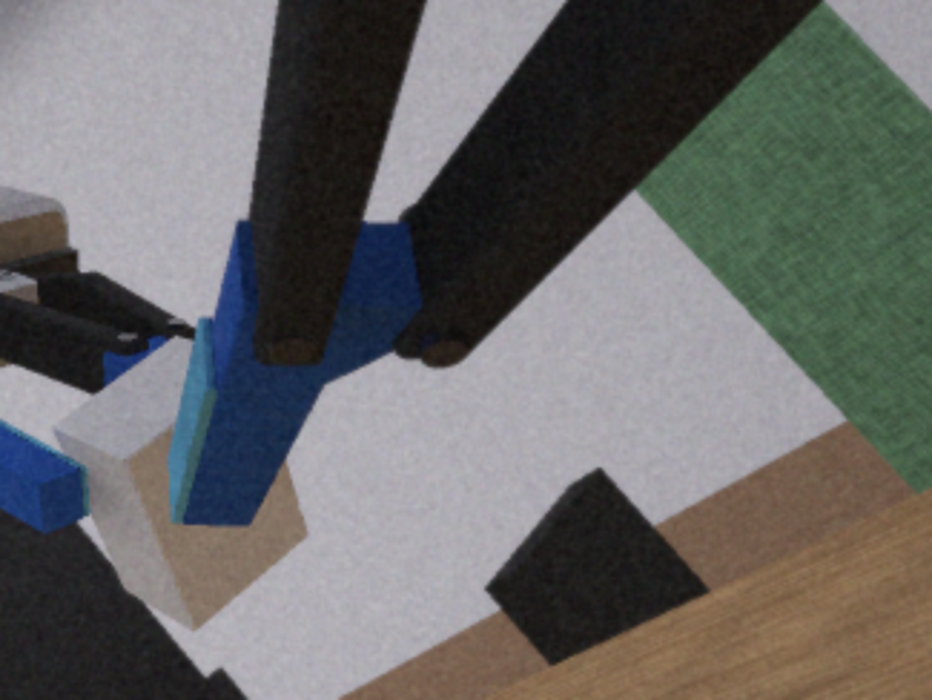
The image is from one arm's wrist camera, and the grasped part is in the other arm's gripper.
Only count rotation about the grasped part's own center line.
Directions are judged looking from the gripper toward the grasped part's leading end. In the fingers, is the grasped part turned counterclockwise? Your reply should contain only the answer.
no

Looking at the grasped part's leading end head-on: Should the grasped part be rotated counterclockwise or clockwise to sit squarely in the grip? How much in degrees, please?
18° clockwise

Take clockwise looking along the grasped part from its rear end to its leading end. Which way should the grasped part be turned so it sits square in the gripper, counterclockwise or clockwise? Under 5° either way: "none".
counterclockwise

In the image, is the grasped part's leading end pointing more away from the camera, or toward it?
toward

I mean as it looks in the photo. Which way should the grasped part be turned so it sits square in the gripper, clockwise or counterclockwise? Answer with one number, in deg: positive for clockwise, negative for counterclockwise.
+18
